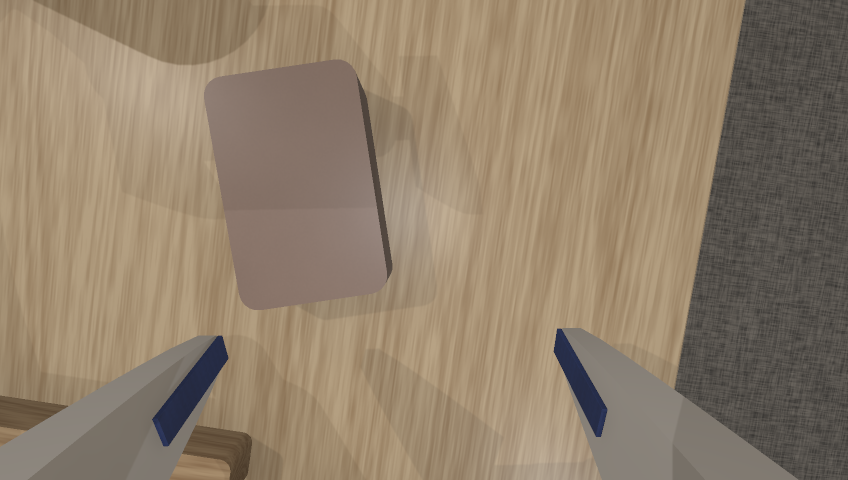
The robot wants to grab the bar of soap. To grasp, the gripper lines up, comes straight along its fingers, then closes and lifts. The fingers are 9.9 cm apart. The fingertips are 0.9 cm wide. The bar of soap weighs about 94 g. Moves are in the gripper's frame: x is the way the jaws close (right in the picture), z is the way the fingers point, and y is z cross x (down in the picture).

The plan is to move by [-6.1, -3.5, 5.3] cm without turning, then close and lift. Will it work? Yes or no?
No

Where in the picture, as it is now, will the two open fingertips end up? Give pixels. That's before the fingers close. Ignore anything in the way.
[116, 188] and [367, 183]

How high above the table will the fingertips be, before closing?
1.3 cm
